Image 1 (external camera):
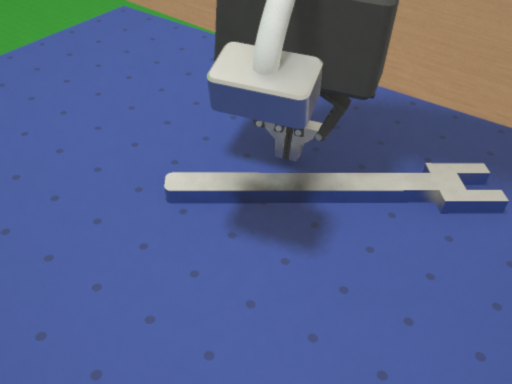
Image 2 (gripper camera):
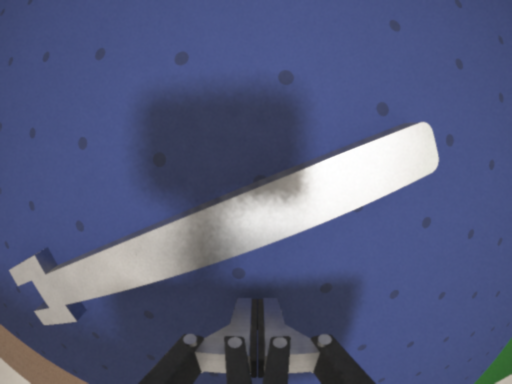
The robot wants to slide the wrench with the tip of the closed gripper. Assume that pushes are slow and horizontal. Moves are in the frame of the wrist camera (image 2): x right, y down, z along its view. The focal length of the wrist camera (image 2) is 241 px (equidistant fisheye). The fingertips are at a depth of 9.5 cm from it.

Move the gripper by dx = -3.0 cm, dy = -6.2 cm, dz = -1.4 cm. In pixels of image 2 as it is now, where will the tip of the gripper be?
(173, 157)

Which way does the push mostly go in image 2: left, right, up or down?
up

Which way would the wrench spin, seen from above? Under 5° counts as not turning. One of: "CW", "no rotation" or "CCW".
CCW

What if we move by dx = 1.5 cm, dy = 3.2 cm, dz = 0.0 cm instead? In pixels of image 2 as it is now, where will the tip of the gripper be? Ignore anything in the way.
(289, 363)
